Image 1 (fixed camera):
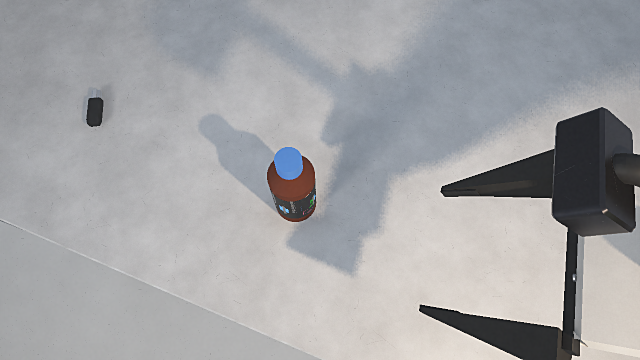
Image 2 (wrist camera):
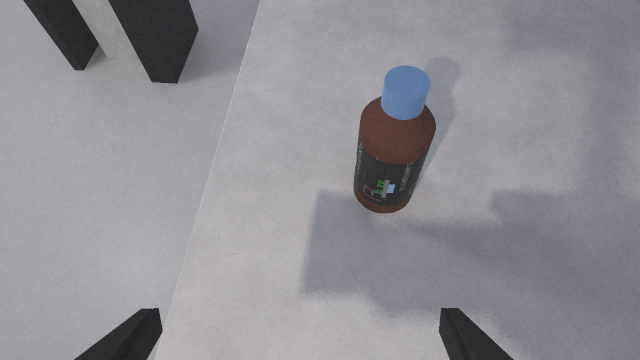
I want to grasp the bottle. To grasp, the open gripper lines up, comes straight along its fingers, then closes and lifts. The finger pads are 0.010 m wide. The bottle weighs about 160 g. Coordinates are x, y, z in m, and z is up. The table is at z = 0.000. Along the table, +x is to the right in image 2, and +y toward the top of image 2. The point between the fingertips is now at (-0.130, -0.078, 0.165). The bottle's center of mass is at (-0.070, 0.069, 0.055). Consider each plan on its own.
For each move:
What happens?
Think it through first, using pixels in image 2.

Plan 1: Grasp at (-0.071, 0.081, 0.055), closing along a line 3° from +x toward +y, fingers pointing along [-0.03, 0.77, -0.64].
Open fingertips: (327, 142) and (448, 136)
Their height above the table: 0.055 m
Way in: clear.
The fingers overlap it by 0.053 m from their tips.
Width at the pads: 0.051 m
Once gripped, the pads press on it head-on.
Weight: about 160 g
Center of mass: (390, 152)
The pads can hold that.
Answer: It's held firmly, and lifts cleanly.

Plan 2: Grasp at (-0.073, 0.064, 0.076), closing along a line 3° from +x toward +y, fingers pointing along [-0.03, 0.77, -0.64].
Open fingertips: (326, 143) and (458, 137)
Their height above the table: 0.076 m
Way in: clear.
The fingers overlap it by 0.027 m from their tips.
Width at the pads: 0.052 m
Once gripped, the pads press on it about 5° from head-on.
Weight: about 160 g
Center of mass: (390, 152)
The pads can hold that.
Answer: It's held firmly, and lifts cleanly.

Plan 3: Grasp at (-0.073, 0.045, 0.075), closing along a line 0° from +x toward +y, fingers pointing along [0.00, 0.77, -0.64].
Open fingertips: (326, 164) and (463, 163)
Their height above the table: 0.075 m
Way in: clear.
The fingers overlap it by 0.006 m from their tips.
They only catch its edge, so the first finger pushes it aside.
Answer: A finger catches its edge, and pushes it aside.

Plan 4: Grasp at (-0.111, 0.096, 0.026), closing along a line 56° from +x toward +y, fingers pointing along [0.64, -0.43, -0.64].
Open fingertips: (305, 185) and (365, 110)
Their height above the table: 0.026 m
Way in: clear.
Between the pads: nothing. They close 0.026 m short of it.
Answer: The fingers miss it, and close on air.

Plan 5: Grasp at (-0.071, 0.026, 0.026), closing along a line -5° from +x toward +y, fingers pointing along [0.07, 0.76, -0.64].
Open fingertips: (329, 213) and (452, 222)
Their height above the table: 0.026 m
Way in: clear.
Between the pads: nothing. They close 0.017 m short of it.
Answer: The fingers miss it, and close on air.

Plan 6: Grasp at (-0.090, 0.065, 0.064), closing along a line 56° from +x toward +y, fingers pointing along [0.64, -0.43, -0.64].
Open fingertips: (332, 196) and (397, 109)
Their height above the table: 0.064 m
Way in: clear.
The fingers overlap it by 0.019 m from their tips.
They meet a corner or a slope.
That's too steep for friction to hold.
Answer: It slips out as the fingers close.

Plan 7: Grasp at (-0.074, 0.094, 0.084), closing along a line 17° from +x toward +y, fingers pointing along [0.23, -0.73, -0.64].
Open fingertips: (327, 117) and (446, 87)
Their height above the table: 0.084 m
Way in: clear.
The fingers overlap it by 0.005 m from their tips.
They only catch its edge, so the first finger pushes it aside.
Answer: A finger catches its edge, and pushes it aside.
